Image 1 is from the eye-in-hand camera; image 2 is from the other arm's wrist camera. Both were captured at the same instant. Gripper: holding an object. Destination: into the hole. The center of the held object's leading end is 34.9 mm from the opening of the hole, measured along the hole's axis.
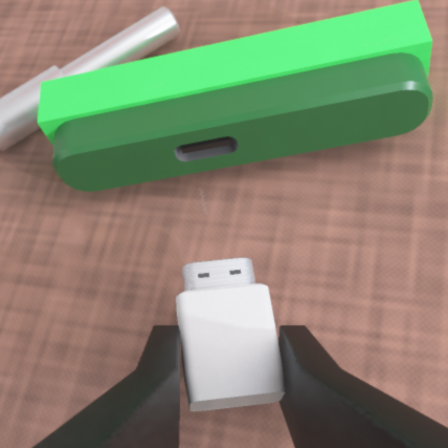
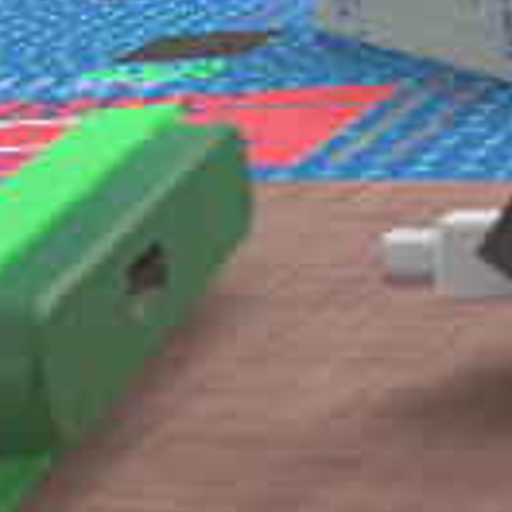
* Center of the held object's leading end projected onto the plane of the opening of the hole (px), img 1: (206, 149)
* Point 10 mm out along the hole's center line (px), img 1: (209, 179)
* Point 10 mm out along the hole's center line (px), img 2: (217, 272)
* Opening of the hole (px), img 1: (206, 149)
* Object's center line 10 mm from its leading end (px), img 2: (462, 255)
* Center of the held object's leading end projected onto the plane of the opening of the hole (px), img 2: (147, 278)
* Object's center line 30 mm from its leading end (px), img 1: (235, 391)
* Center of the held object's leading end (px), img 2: (391, 257)
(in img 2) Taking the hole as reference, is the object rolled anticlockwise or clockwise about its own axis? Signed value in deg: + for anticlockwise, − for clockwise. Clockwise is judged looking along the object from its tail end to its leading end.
-14
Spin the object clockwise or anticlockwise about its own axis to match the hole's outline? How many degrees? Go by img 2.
Anticlockwise, 14 deg
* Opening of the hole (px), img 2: (147, 278)
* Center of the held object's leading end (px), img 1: (216, 265)
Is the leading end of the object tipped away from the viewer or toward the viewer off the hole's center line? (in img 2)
Toward
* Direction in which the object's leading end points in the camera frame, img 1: [-0.11, -0.88, 0.46]
